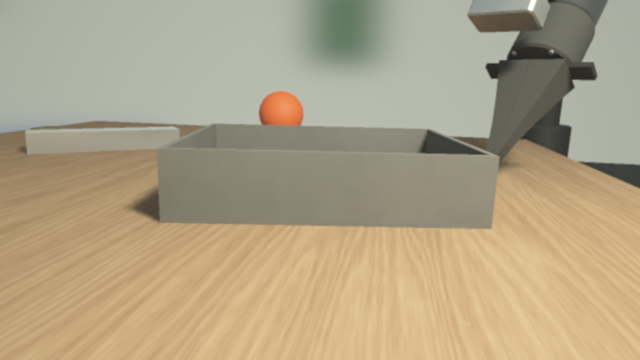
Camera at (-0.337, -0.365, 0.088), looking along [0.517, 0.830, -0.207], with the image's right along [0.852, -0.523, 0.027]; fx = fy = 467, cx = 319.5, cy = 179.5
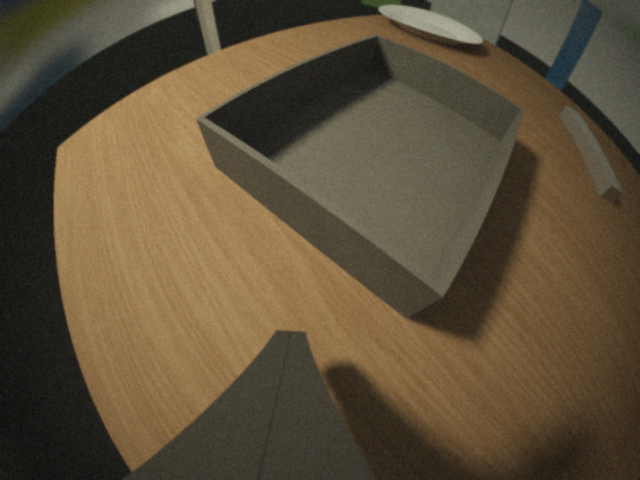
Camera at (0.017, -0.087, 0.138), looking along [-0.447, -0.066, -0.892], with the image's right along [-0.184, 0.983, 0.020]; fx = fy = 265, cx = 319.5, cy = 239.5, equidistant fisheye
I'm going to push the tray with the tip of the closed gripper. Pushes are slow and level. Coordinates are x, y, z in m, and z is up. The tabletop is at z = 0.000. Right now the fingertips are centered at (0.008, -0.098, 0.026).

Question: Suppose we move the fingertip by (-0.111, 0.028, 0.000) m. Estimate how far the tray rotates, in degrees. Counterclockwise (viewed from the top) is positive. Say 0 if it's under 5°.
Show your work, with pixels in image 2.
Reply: The push goes from (291, 339) to (379, 156).
In image 2, it goes mostly up.
The center of mass is at (389, 131). Projected to the push's height, it's at (393, 119).
The push's line passes through the center of mass.
Pushing up, through the center of mass, slides it with almost no turn.
Answer: 0

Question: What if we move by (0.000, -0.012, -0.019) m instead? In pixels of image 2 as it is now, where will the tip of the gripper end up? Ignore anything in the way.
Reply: (270, 337)

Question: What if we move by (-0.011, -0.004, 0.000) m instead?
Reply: (286, 312)

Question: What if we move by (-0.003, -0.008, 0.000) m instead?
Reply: (275, 328)
